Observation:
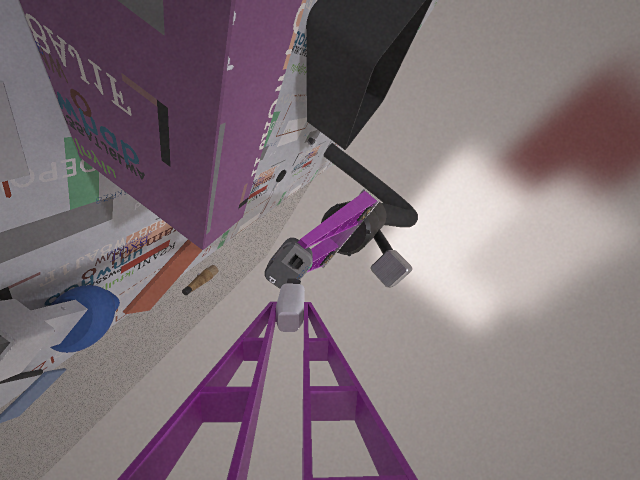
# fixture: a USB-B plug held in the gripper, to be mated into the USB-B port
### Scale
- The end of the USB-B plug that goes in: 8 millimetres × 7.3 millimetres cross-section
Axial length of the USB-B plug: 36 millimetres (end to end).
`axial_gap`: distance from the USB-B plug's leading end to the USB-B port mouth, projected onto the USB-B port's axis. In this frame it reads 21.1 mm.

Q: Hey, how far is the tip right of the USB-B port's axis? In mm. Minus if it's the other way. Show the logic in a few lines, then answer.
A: Tip at (294, 284), USB-B port at (296, 262)
Gap along the axis ≈ 21.1 mm
Pushed straight in, it lands at (296, 269)
Its miss has a component of 1.4 px right
Scale that way ≈ 1.57 px/mm
Offset = 1.4 / 1.57 = 0.9 mm
=> 0.9

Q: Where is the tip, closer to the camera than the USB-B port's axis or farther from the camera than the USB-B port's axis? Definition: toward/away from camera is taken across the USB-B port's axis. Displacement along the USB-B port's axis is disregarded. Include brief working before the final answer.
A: Tip at (294, 284), USB-B port at (296, 262)
Gap along the axis ≈ 21.1 mm
Pushed straight in, it lands at (296, 269)
Its miss has a component of 7.2 px farther from the camera
Scale that way ≈ 1.46 px/mm
Offset = 7.2 / 1.46 = 4.9 mm
=> Farther

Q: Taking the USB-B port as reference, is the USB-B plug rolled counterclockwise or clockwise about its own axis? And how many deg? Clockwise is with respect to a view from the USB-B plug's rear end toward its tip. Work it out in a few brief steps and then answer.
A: Across its tip, its midline runs from (287, 284) to (300, 284)
Matched to the USB-B port, that would run from (289, 281) to (299, 288)
So it's rolled about 36° counterclockwise
=> 36° counterclockwise
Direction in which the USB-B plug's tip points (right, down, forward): [-0.03, -0.28, 0.96]
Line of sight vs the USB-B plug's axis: 27°
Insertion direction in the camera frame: [-0.03, -0.28, 0.96]
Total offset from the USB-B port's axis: 5.0 mm
